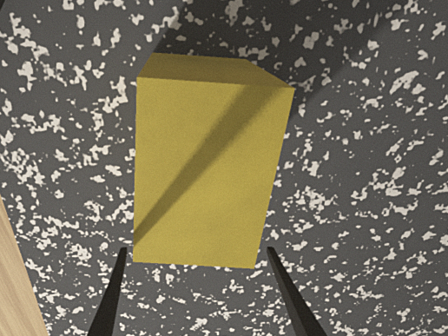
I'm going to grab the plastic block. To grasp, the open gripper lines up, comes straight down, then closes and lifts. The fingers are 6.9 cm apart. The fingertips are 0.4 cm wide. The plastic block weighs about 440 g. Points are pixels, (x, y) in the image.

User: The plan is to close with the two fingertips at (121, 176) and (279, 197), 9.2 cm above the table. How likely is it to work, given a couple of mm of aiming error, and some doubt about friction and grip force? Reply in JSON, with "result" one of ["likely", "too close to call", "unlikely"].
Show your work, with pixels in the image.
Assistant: Way in: clear.
Between the pads: nothing. They close 0.4 cm short of it.
Answer: {"result": "unlikely"}
